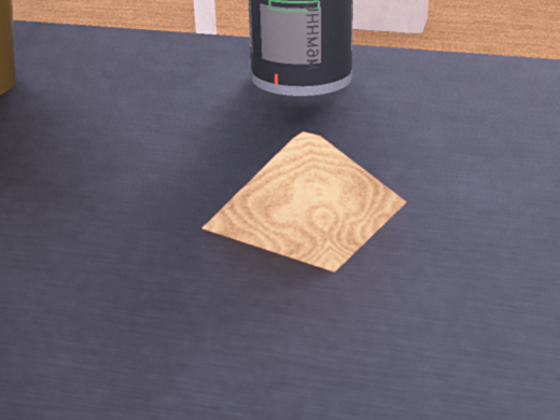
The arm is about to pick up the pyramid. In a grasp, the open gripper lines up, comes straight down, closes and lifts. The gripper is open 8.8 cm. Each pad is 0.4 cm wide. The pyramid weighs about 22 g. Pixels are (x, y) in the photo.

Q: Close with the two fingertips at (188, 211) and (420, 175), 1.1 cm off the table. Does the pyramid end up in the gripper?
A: No.
